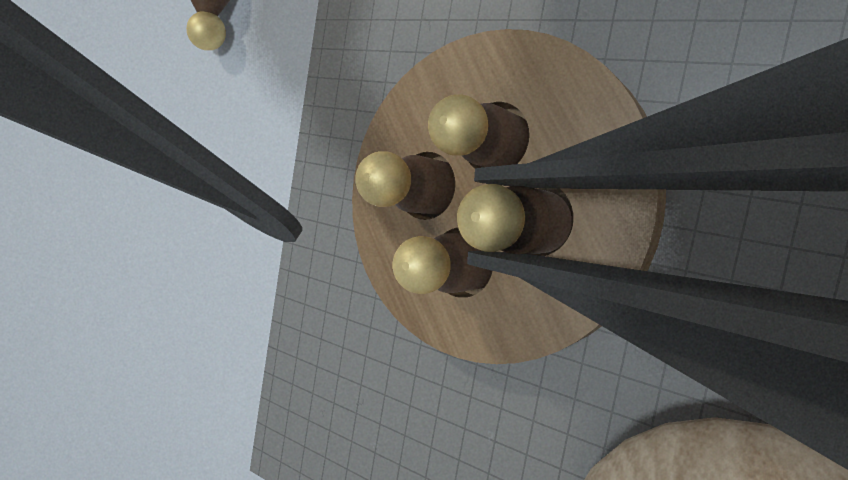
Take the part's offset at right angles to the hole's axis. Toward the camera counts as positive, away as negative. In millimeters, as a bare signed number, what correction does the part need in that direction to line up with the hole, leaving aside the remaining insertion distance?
-1.6
